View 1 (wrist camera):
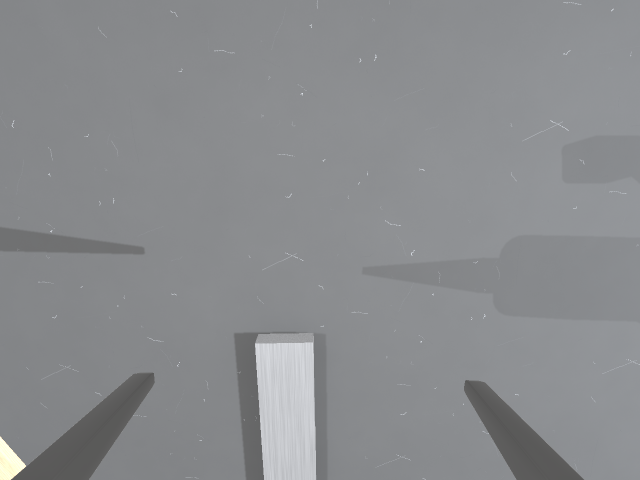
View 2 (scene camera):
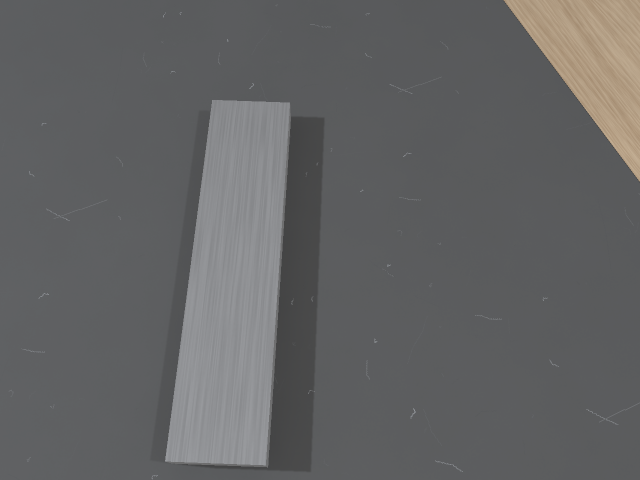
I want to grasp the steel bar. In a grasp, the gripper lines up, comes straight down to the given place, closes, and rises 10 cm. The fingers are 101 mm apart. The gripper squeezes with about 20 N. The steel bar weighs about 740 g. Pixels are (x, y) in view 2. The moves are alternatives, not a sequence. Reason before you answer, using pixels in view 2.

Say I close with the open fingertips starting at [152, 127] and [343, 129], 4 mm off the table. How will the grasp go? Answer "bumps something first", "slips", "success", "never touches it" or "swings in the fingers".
Way in: clear.
The fingers overlap it by 9 mm from their tips.
Width at the pads: 40 mm
Once gripped, the pads press on it head-on.
Weight: about 740 g
Center of mass: [237, 264], 78 mm horizontally from the middle of where it's gripped
That's more twist than the pads can resist.
Answer: swings in the fingers

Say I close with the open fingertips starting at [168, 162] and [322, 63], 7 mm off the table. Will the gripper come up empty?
Way in: clear.
The fingers overlap it by 6 mm from their tips.
They meet a corner or a slope.
That's too steep for friction to hold.
Answer: Yes

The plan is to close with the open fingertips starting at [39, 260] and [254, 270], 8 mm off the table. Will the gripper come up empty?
Way in: a finger hits the steel bar at [253, 269].
Answer: Yes

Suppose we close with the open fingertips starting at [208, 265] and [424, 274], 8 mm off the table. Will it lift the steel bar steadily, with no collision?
Way in: a finger hits the steel bar at [206, 257].
Answer: No.

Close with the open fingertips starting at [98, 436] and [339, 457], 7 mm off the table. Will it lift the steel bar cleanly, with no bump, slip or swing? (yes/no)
Way in: clear.
The fingers overlap it by 7 mm from their tips.
Width at the pads: 40 mm
Once gripped, the pads press on it head-on.
Weight: about 740 g
Center of mass: [237, 264], 82 mm horizontally from the middle of where it's gripped
That's more twist than the pads can resist.
Answer: no

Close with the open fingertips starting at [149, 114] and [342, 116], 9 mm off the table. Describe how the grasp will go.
Way in: clear.
The fingers overlap it by 4 mm from their tips.
Width at the pads: 40 mm
Once gripped, the pads press on it head-on.
Weight: about 740 g
Center of mass: [237, 264], 82 mm horizontally from the middle of where it's gripped
That's more twist than the pads can resist.
Answer: It swings in the fingers, since they grip too far from its center of mass.
